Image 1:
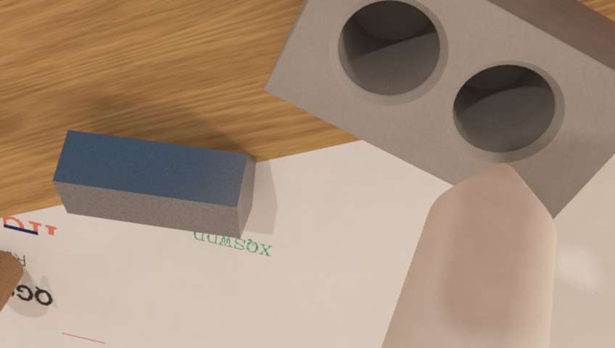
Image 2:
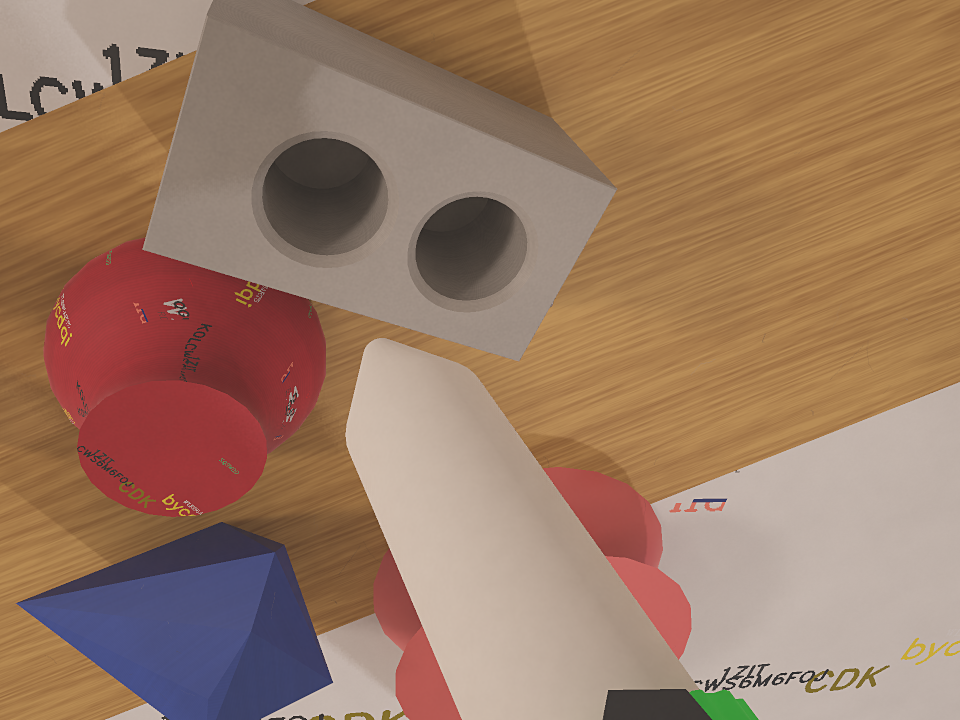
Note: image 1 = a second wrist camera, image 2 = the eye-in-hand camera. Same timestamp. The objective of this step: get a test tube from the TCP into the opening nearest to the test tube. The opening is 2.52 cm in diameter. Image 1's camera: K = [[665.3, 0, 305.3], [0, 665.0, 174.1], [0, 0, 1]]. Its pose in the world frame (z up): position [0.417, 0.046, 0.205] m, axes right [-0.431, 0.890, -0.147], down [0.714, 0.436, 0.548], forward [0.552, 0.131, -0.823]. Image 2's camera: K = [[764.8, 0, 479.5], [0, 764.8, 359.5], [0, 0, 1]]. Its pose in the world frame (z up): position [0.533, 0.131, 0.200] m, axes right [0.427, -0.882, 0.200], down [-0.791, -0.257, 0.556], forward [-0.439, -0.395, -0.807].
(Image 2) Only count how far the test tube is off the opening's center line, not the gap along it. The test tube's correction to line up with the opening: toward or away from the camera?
Toward
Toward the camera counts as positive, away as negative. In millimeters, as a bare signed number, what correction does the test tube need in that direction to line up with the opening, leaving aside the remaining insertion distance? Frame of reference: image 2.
9.1
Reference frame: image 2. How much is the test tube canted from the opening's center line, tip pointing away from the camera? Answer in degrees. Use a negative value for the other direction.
-0.8
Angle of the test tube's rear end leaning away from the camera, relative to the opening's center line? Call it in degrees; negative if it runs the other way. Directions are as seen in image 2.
0.8
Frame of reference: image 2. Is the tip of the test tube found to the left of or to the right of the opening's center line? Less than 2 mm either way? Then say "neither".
Right
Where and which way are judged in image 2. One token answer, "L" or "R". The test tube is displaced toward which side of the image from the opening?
R
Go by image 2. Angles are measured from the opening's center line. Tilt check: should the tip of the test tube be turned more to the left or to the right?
right
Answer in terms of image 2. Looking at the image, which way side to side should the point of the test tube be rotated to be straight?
Right
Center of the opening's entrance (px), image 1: (503, 114)
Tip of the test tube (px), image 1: (501, 175)
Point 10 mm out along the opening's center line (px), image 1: (508, 133)
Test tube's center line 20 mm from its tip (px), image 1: (488, 236)
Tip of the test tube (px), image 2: (379, 352)
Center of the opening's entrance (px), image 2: (326, 203)
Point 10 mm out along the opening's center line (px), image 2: (328, 223)
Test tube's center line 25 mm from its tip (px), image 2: (431, 445)
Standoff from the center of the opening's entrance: 42.5 mm
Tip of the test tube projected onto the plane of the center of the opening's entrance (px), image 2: (360, 240)
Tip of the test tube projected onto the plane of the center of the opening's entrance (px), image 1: (485, 80)
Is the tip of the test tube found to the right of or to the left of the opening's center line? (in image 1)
Left
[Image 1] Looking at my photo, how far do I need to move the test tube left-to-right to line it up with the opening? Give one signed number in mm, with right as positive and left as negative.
+2.9 mm
